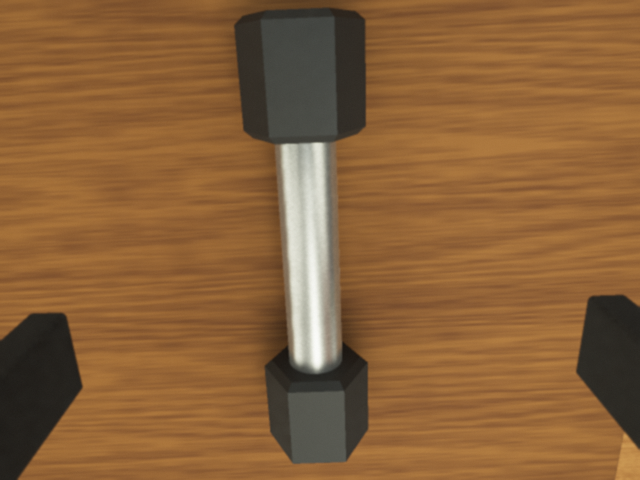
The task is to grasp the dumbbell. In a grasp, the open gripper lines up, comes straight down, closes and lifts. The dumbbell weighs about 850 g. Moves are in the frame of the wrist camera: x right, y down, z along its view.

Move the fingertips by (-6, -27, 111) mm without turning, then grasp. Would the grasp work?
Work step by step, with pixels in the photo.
Open fingertips: (187, 230) and (432, 222)
Their height above the table: 13 mm
Way in: clear.
The fingers overlap it by 20 mm from their tips.
Width at the pads: 23 mm
Once gripped, the pads press on it head-on.
Weight: about 850 g
Center of mass: (310, 256), 10 mm horizontally from the middle of where it's gripped
The pads can hold that.
Answer: Yes.

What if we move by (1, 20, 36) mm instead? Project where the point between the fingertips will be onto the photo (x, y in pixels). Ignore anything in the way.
(328, 389)

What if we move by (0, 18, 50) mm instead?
(324, 367)

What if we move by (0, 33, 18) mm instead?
(326, 463)

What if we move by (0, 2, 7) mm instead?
(326, 343)

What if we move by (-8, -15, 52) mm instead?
(298, 261)

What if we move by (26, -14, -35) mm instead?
(519, 293)

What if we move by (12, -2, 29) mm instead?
(371, 313)

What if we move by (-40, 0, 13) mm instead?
(155, 331)
